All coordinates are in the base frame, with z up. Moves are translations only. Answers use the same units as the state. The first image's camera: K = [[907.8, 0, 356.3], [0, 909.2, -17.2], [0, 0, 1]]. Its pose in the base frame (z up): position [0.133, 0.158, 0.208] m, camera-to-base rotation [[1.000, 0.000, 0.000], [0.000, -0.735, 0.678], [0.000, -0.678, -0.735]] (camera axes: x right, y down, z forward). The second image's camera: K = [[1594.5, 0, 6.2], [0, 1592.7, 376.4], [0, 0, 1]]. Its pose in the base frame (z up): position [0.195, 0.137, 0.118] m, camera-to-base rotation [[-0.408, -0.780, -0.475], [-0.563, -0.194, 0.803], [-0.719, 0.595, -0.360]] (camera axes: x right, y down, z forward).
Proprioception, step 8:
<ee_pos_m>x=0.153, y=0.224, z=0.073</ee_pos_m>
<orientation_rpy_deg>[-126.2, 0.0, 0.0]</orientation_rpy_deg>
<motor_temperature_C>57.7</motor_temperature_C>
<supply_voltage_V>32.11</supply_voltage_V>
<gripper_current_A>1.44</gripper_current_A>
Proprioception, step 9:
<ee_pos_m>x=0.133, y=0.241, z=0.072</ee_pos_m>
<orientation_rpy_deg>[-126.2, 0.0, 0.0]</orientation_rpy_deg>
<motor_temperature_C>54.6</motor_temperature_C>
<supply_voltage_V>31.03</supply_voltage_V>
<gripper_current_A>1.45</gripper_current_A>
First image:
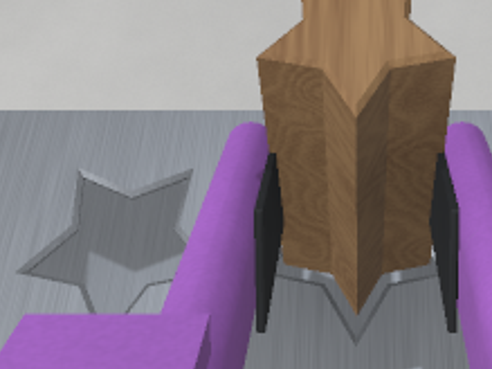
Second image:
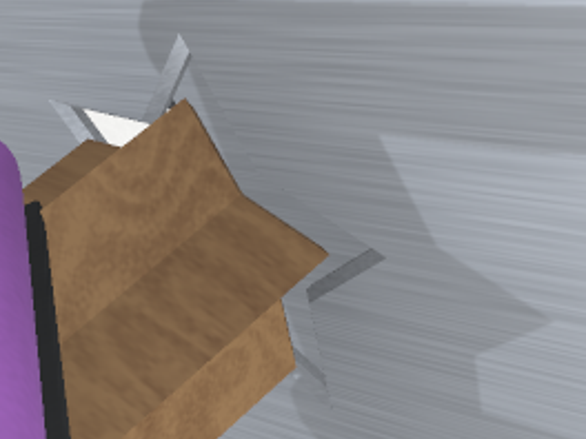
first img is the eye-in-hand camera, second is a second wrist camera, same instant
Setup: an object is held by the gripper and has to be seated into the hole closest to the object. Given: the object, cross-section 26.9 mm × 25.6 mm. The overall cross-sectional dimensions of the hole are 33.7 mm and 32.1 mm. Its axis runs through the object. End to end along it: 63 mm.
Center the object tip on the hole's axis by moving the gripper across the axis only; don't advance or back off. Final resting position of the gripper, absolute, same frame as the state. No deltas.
x=0.133, y=0.242, z=0.072
